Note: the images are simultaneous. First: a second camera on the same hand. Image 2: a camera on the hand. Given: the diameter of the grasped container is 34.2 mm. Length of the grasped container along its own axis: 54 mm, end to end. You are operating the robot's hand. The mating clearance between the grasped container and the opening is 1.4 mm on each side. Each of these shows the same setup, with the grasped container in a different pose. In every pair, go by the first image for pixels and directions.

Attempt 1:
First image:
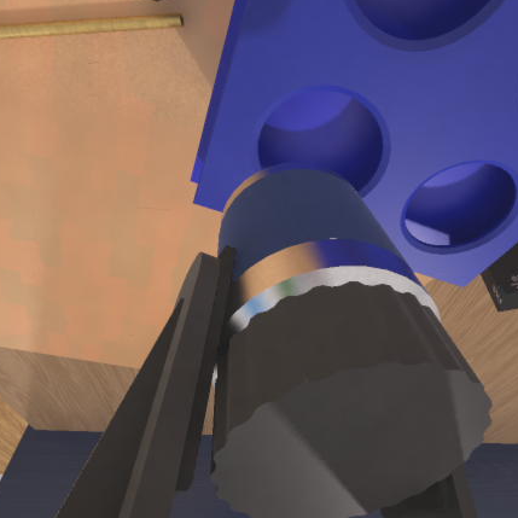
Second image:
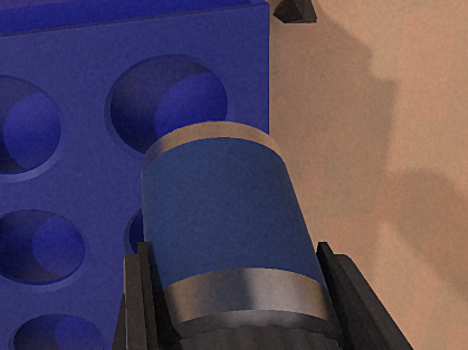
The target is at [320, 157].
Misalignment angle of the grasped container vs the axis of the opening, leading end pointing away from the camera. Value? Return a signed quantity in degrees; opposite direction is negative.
13
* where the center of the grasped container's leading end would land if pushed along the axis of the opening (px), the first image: [294, 162]
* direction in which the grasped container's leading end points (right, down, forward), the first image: [-0.18, -0.55, 0.82]

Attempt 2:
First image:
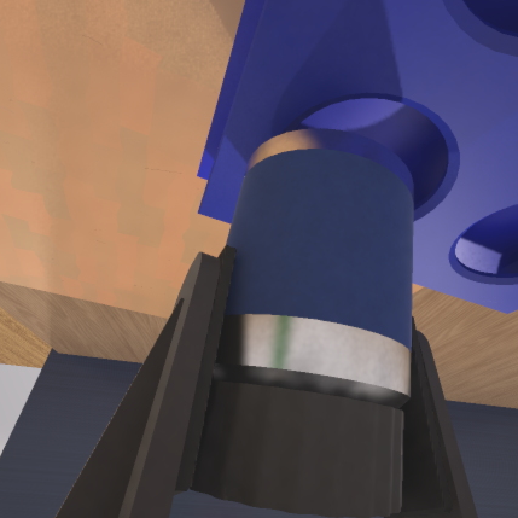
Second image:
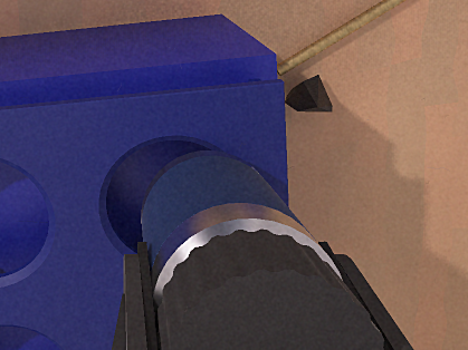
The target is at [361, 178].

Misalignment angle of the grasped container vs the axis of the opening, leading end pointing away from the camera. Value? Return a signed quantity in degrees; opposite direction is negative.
-8
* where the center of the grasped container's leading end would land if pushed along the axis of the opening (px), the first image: [330, 166]
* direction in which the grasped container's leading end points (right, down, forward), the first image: [0.13, -0.90, 0.42]

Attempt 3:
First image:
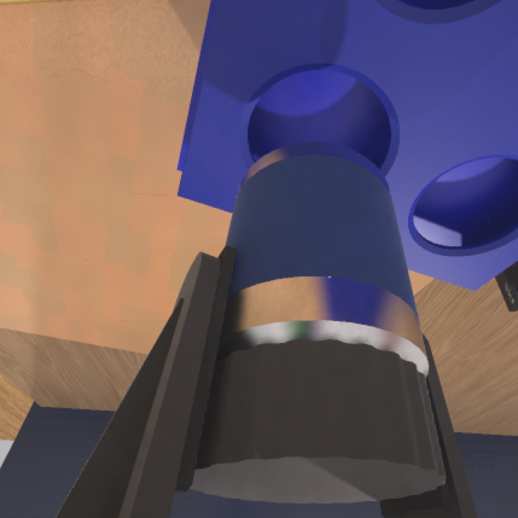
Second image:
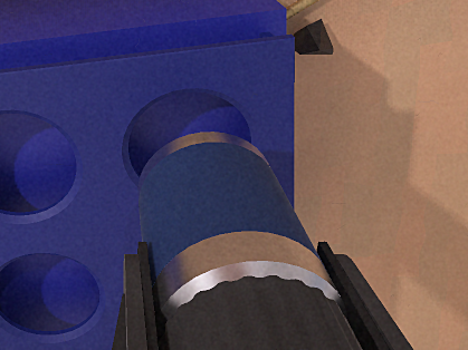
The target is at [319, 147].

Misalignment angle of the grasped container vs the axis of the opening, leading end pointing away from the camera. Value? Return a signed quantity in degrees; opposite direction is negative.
0
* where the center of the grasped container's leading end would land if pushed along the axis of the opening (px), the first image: [314, 156]
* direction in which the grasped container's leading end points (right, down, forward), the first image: [0.00, -0.76, 0.65]

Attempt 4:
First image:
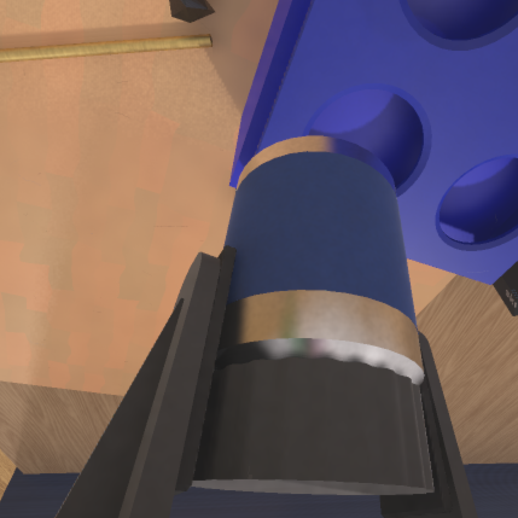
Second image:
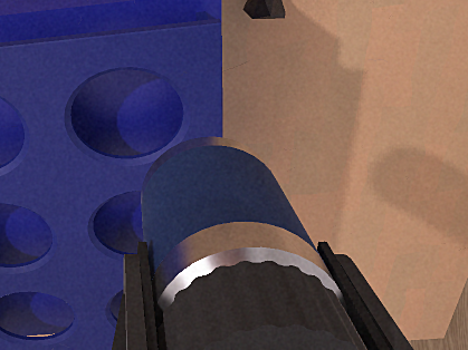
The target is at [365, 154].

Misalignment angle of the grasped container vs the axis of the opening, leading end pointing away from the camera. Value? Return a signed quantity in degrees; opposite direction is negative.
-10
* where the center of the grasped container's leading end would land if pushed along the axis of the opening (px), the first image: [306, 134]
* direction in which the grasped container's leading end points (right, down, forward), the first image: [0.03, -0.81, 0.58]

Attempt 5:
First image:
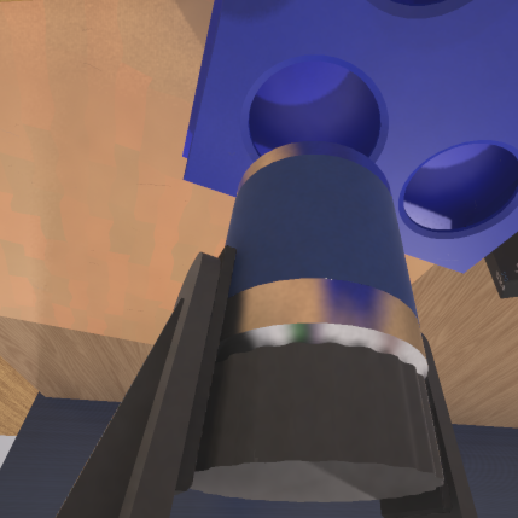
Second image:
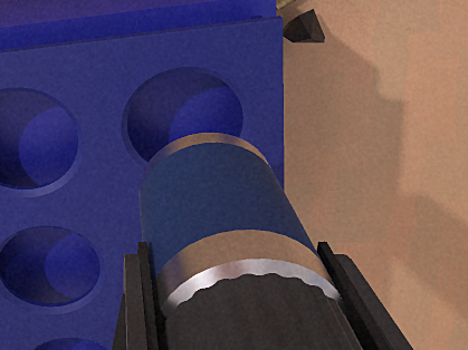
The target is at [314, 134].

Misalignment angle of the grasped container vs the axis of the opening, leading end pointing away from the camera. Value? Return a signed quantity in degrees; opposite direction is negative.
0
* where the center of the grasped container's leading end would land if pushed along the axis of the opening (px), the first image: [314, 134]
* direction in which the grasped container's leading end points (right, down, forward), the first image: [0.00, -0.77, 0.64]

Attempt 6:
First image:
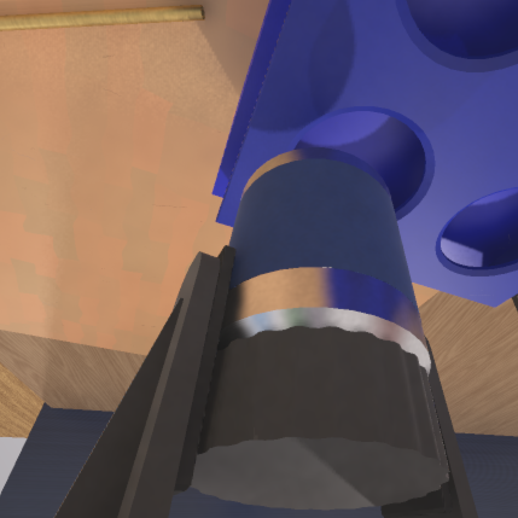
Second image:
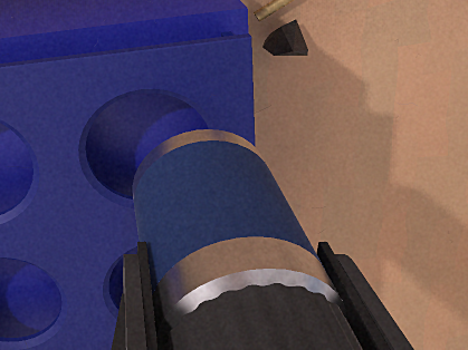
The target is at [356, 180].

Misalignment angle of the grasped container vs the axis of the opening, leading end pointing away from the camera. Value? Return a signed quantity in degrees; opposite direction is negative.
5
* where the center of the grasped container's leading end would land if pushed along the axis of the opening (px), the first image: [316, 168]
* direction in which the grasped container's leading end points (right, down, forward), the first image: [0.01, -0.71, 0.71]
